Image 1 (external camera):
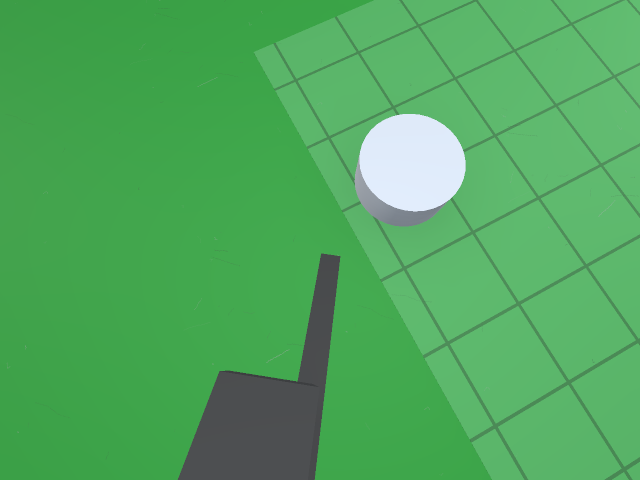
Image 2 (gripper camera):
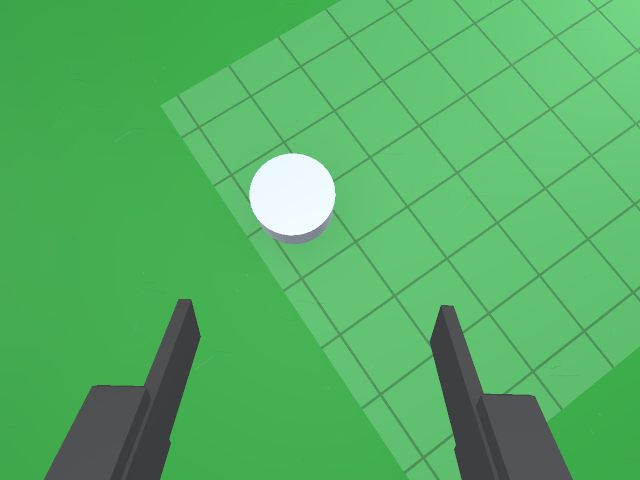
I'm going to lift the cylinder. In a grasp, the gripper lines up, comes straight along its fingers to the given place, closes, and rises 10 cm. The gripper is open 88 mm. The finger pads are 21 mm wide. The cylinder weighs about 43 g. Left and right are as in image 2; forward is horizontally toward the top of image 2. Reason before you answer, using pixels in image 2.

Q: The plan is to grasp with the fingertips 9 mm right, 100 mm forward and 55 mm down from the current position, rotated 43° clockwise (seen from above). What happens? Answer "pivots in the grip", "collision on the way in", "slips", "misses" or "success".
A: Open fingertips: [277, 88] and [390, 190]
Their height above the table: 37 mm
Way in: clear.
Between the pads: nothing. They close 7 mm to the side of it.
Answer: misses
